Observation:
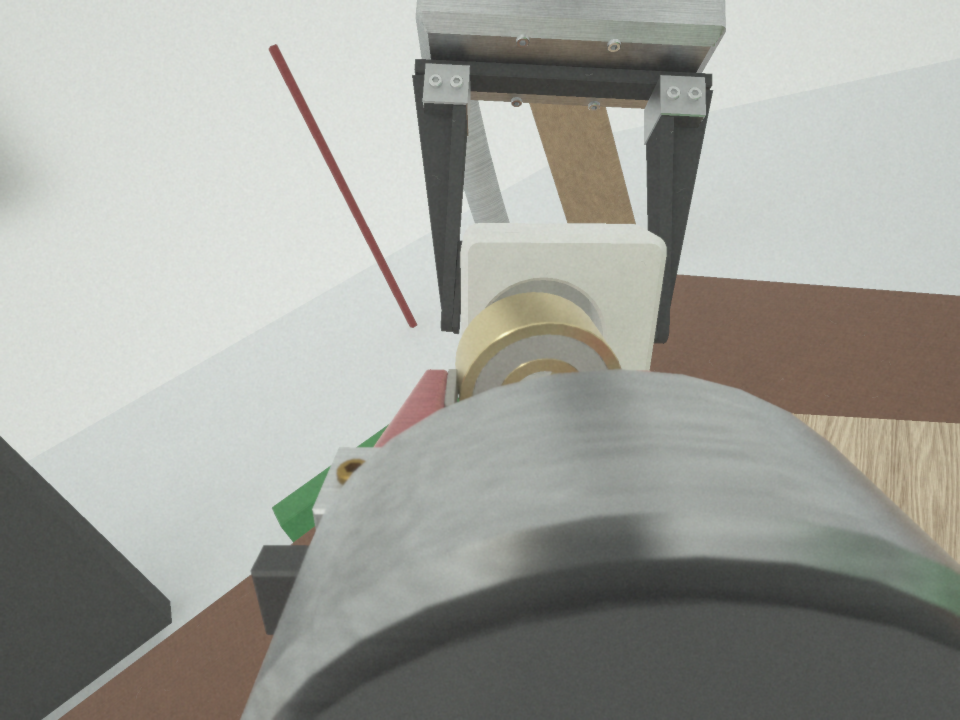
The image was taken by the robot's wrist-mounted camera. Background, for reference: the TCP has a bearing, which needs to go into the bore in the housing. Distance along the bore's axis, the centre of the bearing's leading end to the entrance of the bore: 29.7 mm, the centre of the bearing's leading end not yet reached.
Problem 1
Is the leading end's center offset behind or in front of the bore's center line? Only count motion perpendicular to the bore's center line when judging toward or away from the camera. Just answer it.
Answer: In front

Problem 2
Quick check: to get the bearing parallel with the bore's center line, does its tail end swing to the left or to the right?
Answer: Left

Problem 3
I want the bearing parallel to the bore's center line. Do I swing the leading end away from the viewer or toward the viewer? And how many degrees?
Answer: 6° away

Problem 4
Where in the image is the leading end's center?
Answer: [528, 361]

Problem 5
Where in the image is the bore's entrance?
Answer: [540, 342]

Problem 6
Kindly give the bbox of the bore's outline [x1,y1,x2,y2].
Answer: [478, 281, 603, 398]

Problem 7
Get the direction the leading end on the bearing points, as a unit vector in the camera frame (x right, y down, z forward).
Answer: [-0.09, -0.47, 0.88]

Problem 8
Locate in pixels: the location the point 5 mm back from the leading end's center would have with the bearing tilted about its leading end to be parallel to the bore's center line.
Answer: [530, 368]

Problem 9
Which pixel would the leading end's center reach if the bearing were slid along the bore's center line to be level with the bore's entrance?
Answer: [521, 327]
